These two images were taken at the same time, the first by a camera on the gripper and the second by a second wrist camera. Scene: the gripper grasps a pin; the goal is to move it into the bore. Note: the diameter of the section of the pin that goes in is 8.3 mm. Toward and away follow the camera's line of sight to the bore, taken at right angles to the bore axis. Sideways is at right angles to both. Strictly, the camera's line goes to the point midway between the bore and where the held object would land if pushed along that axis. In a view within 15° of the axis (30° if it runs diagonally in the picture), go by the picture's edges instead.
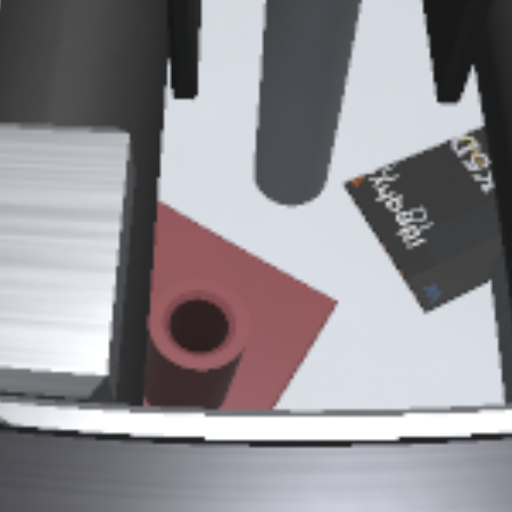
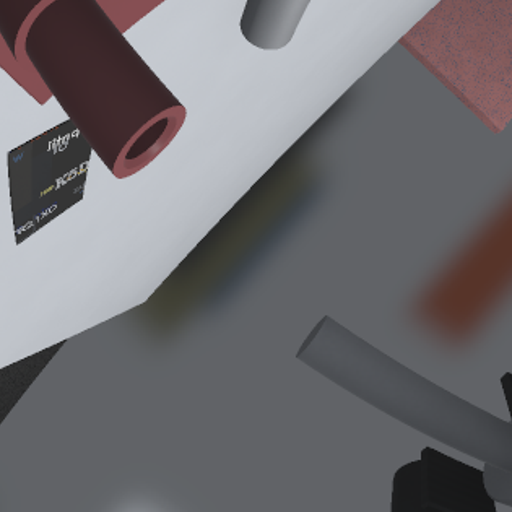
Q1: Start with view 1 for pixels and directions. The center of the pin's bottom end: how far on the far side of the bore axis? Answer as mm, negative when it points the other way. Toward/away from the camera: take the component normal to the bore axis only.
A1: +4
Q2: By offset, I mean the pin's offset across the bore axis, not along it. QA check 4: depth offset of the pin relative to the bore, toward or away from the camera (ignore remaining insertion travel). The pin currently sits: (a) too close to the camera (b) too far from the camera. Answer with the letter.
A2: b
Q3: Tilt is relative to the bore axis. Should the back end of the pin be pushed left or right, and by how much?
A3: Right, 5°
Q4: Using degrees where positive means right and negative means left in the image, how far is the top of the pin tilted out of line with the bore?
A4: -5°
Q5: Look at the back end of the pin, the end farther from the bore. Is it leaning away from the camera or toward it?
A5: Toward it
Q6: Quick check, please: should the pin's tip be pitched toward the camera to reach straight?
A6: Yes
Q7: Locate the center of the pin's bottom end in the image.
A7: (290, 173)
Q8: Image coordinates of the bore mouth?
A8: (199, 323)
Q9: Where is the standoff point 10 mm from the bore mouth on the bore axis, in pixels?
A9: (206, 293)
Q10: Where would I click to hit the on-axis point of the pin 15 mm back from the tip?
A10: (300, 97)
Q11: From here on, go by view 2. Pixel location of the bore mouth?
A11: (150, 142)
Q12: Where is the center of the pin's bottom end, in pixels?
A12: (311, 336)
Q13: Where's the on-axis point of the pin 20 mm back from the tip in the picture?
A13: (416, 402)
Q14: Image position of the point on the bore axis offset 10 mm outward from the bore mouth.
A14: (196, 193)
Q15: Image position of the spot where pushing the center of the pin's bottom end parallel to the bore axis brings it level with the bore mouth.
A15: (138, 171)
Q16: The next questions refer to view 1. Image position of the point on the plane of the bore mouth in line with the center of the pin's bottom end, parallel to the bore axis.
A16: (246, 308)
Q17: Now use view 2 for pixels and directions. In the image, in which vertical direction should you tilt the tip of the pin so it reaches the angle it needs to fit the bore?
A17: Up
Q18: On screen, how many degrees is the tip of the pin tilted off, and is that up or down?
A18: 4°, down
